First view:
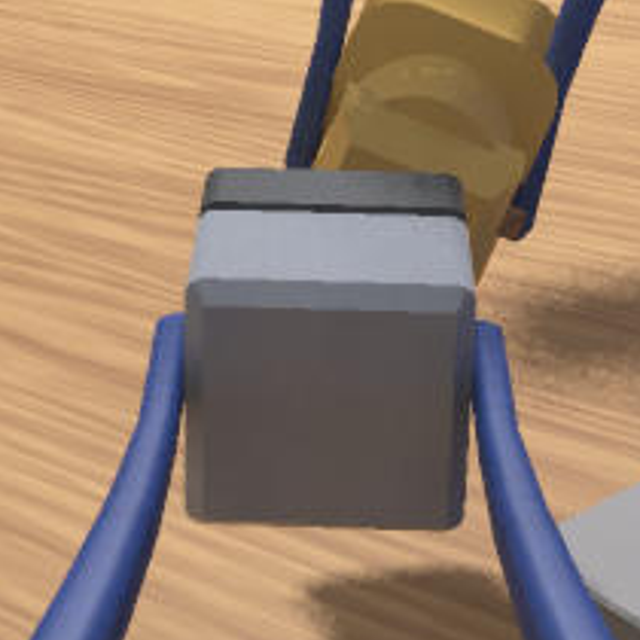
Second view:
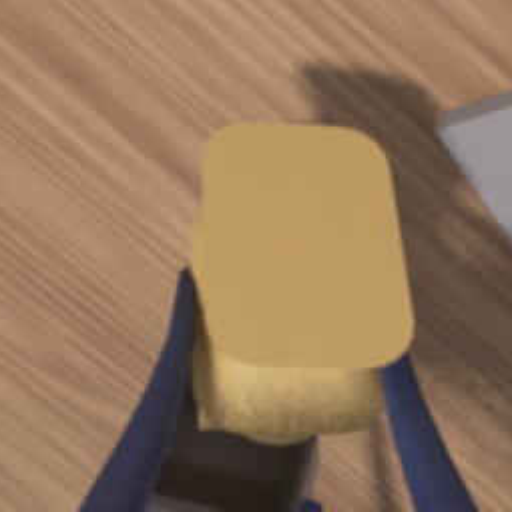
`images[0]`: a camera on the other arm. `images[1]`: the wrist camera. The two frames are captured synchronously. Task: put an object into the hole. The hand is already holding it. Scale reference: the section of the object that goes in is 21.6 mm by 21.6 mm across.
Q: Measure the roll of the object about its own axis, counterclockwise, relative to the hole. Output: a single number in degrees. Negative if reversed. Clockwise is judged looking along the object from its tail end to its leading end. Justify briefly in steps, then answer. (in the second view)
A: Across its leading end, its midline runs from (212, 374) to (322, 376)
Matched to the hole, that would run from (215, 359) to (320, 392)
So it's rolled about 18° counterclockwise
Answer: 18
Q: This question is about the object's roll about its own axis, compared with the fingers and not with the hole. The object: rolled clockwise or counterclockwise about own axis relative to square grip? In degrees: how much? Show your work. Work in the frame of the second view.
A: Across its leading end, its midline runs from (212, 374) to (322, 376)
Square in the fingers, that would run from (212, 370) to (322, 380)
So it's rolled about 5° counterclockwise
Answer: Counterclockwise, 5°
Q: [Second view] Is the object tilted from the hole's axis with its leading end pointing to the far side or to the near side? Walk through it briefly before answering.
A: Leading end at (267, 375)
30 mm back along its center line: (297, 259)
If it were straight, that would be at (263, 249)
The difference has a component of 10.0 px to the near side
At about 6.0 px/mm, that's 10.0 / 6.0 = 1.7 mm
Its tail end leans asin(1.7 / 30) = 3° that way, so its leading end points to the far side
Answer: Far side
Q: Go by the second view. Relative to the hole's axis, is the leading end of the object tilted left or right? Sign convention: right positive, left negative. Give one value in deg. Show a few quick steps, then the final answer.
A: Leading end at (267, 375)
30 mm back along its center line: (297, 259)
If it were straight, that would be at (263, 249)
The difference has a component of 33.0 px right
At about 7.49 px/mm, that's 33.0 / 7.49 = 4.4 mm
Its tail end leans asin(4.4 / 30) = 8° that way, so its leading end points left
Answer: -8
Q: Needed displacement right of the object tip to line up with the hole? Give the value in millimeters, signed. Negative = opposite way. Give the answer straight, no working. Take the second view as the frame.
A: -7.2
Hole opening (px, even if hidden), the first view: (331, 285)
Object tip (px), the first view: (393, 233)
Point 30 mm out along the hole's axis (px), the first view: (335, 157)
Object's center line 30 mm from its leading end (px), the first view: (426, 122)
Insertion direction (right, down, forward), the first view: [-0.01, 0.34, -0.94]
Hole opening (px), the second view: (224, 439)
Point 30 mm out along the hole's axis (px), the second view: (215, 328)
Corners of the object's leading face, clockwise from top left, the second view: (211, 326), (317, 328), (326, 427), (213, 426)
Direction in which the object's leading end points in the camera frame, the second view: [-0.15, 0.71, 0.68]
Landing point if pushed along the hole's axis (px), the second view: (269, 433)
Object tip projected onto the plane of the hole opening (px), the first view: (396, 310)
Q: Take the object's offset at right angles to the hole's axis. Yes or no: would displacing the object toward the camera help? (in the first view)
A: Yes
